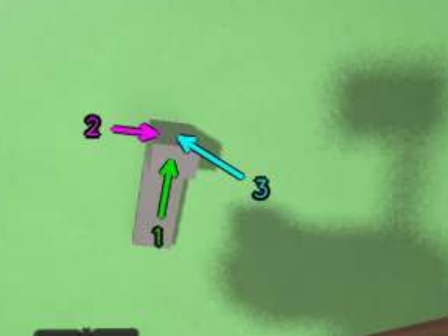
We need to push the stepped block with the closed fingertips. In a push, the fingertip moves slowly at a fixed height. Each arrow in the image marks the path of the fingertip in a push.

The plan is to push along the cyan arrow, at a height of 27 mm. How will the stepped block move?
It slides, and turns counterclockwise by about 35° (seen from above).

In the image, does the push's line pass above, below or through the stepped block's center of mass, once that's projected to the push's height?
Above it

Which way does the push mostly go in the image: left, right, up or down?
left

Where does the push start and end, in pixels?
From (241, 176) to (180, 138)
